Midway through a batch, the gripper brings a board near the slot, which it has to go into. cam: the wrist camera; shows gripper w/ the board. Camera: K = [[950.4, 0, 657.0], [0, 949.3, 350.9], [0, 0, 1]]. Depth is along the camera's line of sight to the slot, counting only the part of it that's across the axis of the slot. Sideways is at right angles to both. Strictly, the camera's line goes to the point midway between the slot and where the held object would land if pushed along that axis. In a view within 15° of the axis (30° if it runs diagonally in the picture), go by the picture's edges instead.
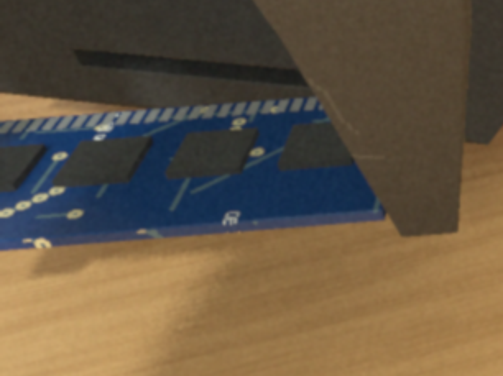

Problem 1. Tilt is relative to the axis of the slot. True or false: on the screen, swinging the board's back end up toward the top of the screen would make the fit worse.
False

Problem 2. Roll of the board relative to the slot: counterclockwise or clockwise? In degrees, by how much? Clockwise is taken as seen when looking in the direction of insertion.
1° counterclockwise

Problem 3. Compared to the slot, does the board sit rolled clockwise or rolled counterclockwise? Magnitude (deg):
1° counterclockwise

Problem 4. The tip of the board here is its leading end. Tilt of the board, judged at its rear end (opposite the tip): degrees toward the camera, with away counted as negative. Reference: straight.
16°

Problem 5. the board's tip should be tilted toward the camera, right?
yes

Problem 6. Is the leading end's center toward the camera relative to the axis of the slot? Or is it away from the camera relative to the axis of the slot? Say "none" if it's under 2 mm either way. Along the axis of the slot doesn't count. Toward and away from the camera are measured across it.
none

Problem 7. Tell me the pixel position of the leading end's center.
(201, 110)

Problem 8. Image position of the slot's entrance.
(245, 73)

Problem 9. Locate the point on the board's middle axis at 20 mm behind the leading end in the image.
(158, 185)

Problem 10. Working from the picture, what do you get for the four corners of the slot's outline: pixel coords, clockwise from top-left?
(71, 49), (428, 82), (432, 100), (78, 65)

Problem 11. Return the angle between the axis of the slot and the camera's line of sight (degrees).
45

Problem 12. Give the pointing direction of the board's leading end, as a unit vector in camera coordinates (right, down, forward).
[-0.08, -0.67, 0.74]

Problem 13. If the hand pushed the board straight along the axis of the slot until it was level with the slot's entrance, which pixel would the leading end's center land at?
(246, 74)
